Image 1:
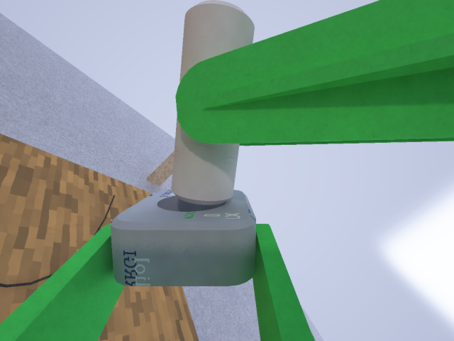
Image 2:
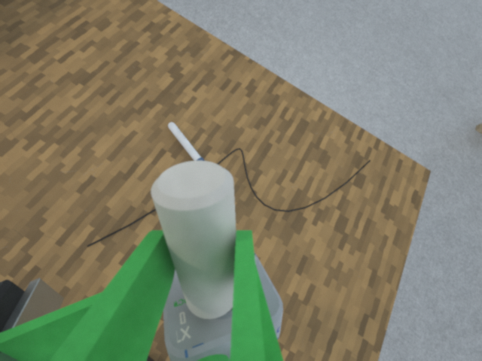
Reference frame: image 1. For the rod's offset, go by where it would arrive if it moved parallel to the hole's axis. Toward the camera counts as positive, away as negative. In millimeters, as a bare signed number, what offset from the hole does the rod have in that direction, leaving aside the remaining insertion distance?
3.6
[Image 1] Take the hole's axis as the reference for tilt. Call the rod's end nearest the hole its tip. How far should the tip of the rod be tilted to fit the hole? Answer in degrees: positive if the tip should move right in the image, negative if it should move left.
+6°
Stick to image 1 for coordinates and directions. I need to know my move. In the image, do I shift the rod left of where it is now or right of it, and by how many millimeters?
Left of it, 3.5 mm
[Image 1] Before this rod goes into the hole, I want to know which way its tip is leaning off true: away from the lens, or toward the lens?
Away from the lens
